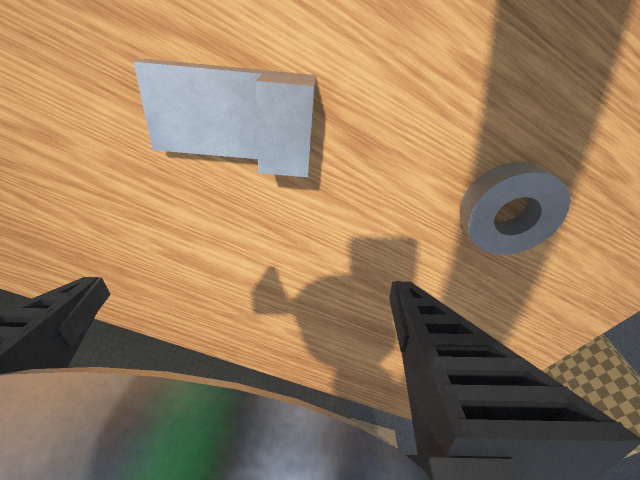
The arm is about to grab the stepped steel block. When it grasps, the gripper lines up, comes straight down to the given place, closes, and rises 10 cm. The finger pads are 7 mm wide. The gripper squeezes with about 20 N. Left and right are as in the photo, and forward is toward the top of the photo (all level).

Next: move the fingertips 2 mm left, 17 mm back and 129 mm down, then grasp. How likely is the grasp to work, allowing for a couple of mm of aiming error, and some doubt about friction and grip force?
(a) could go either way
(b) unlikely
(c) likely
a

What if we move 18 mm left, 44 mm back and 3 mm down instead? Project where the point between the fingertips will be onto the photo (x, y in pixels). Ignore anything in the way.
(219, 364)

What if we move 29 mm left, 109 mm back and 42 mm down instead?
(236, 371)

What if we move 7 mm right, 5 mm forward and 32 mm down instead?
(280, 220)

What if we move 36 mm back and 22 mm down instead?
(268, 313)
